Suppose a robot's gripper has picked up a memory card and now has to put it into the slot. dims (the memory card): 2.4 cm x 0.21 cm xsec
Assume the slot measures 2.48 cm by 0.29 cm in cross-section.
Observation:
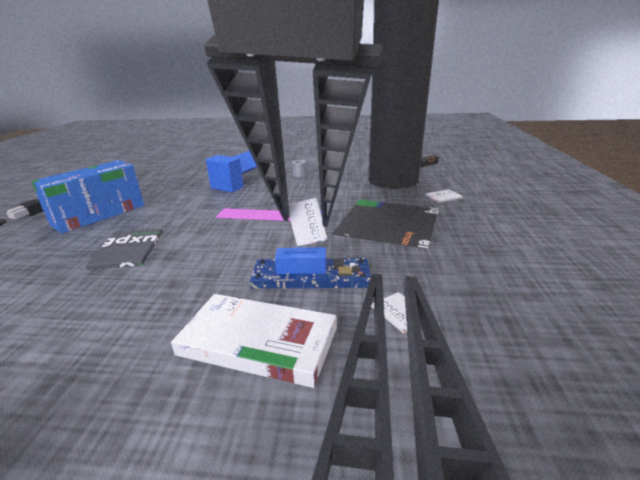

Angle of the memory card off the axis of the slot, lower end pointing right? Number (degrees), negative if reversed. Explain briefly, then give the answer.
Lower end at [312, 242]
30 mm back along its center line: [302, 204]
If it were straight, that would be at [311, 205]
The difference has a component of 8.7 px left
At about 1.37 px/mm, that's 8.7 / 1.37 = 6.4 mm
Its upper end leans asin(6.4 / 30) = 12° that way, so its lower end points right
=> 12
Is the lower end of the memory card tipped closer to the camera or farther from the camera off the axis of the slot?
closer
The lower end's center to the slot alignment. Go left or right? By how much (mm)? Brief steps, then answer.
Lower end at [312, 242], slot at [300, 252]
Gap along the axis ≈ 3.9 mm
Pushed straight in, it lands at [312, 247]
Its miss has a component of 11.9 px right
Scale that way ≈ 1.33 px/mm
Offset = 11.9 / 1.33 = 8.9 mm
=> left, 8.9 mm
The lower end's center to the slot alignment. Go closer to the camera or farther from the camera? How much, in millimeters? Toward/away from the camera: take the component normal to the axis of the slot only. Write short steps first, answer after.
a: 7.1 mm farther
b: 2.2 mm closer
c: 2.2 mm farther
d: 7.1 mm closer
Lower end at [312, 242], slot at [300, 252]
Gap along the axis ≈ 3.9 mm
Pushed straight in, it lands at [312, 247]
Its miss has a component of 4.6 px farther from the camera
Scale that way ≈ 0.65 px/mm
Offset = 4.6 / 0.65 = 7.1 mm
=> d
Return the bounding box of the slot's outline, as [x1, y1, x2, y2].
[284, 251, 317, 253]
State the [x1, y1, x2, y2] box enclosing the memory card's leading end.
[297, 239, 327, 246]
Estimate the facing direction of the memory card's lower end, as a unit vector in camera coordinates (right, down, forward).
[0.25, 0.95, 0.16]
